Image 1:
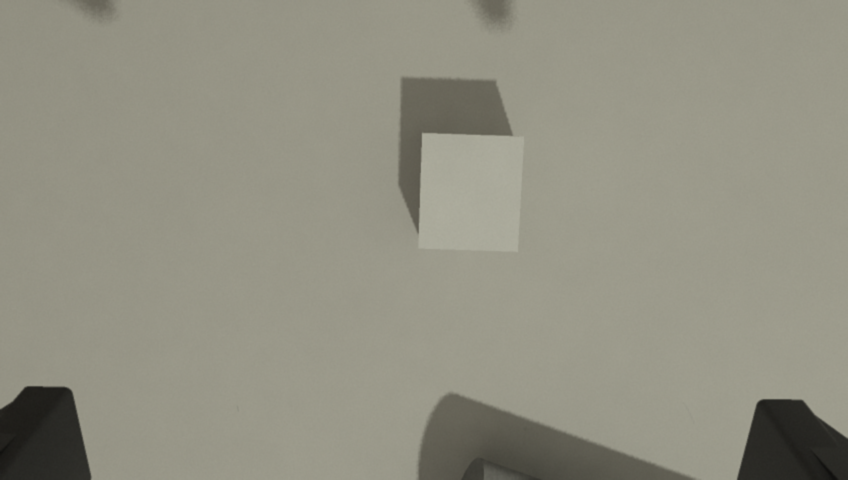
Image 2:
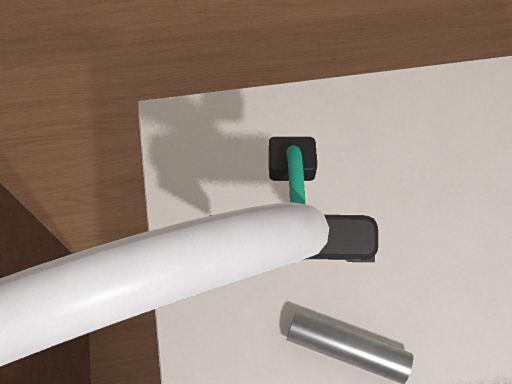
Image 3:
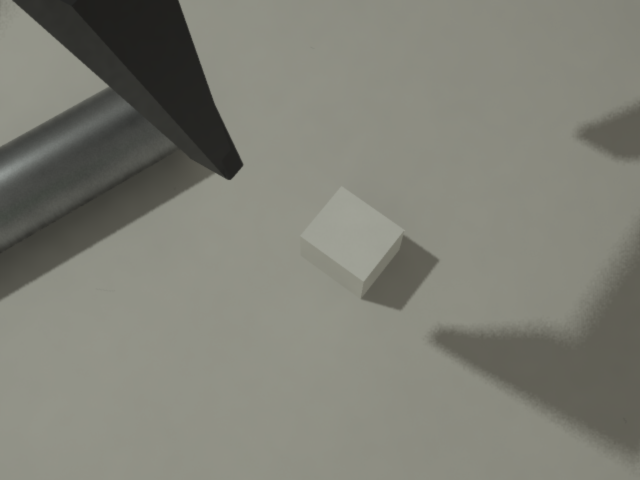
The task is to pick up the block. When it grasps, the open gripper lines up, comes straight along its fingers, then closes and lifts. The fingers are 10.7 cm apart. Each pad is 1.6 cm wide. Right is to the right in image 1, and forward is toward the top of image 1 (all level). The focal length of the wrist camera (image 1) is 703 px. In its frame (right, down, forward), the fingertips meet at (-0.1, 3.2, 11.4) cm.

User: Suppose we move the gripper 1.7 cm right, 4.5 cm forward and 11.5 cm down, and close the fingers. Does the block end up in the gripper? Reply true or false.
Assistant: true

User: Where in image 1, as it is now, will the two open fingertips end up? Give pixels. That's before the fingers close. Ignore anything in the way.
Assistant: (302, 141) and (642, 148)
